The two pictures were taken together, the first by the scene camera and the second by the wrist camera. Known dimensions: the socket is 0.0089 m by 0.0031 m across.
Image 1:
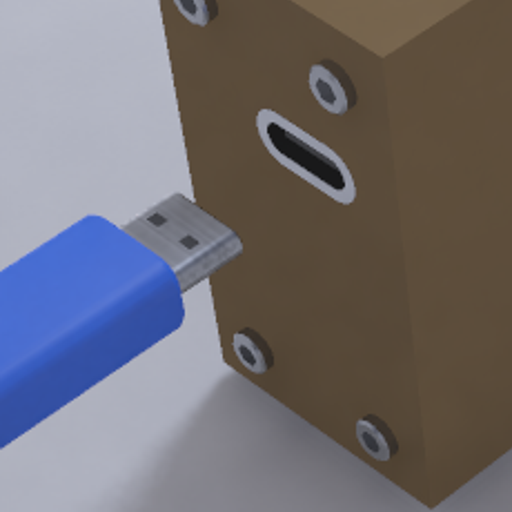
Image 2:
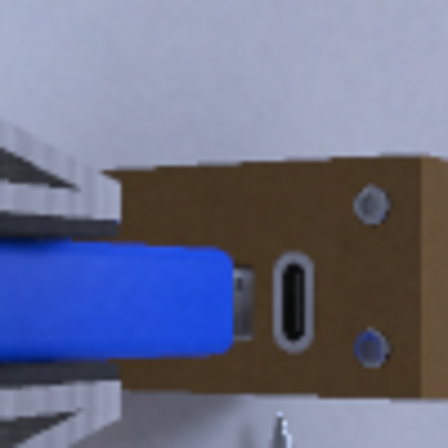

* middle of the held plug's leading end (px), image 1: [208, 221]
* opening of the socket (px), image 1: [306, 156]
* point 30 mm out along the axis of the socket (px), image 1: [5, 355]
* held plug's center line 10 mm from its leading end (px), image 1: [108, 288]
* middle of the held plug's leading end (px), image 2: [245, 302]
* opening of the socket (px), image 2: [293, 302]
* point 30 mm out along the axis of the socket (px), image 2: [134, 301]
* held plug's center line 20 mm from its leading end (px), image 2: [133, 301]
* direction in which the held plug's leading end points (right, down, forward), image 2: [0.39, 0.01, 0.92]
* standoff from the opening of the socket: 10.2 mm
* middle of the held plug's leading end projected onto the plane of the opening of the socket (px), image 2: [293, 302]
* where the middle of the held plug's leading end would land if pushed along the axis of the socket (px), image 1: [306, 156]
